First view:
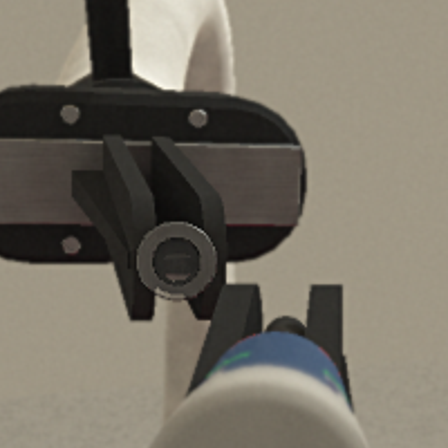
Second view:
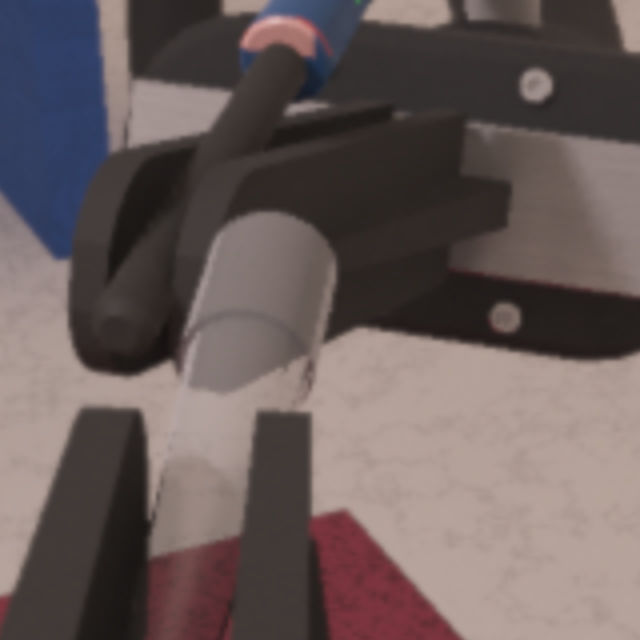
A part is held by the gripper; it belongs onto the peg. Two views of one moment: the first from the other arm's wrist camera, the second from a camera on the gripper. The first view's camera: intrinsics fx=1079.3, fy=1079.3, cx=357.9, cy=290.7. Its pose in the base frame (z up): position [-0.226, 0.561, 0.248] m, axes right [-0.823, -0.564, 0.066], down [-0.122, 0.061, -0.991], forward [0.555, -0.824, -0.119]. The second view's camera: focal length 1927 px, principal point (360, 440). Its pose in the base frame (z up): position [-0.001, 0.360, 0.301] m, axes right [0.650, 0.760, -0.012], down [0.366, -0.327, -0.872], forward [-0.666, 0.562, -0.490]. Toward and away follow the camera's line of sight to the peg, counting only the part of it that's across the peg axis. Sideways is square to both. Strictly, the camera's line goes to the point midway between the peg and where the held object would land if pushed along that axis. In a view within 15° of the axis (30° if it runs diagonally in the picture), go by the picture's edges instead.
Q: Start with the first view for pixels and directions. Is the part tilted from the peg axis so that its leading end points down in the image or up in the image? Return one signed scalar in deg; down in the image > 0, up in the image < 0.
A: -1
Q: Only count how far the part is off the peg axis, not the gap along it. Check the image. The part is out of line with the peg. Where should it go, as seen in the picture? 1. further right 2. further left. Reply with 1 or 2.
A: 1
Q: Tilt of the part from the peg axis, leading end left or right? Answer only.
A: right
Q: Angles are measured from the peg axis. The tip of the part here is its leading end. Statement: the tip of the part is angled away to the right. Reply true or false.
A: true
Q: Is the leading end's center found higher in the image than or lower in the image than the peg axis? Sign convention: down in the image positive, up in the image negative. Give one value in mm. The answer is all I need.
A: -11
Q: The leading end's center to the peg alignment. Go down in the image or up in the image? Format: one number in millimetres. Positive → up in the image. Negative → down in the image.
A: -11
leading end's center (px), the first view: (177, 261)
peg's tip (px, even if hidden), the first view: (286, 338)
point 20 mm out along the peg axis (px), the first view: (287, 327)
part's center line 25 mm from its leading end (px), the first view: (177, 264)
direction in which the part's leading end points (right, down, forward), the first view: [0.16, 0.01, -0.99]
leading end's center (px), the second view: (273, 266)
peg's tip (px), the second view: (118, 333)
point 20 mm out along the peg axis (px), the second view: (44, 456)
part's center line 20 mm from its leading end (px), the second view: (237, 398)
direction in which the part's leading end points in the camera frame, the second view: [0.10, -0.59, 0.80]
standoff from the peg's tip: 2 mm
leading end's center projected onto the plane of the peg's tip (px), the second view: (279, 254)
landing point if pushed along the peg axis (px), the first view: (175, 261)
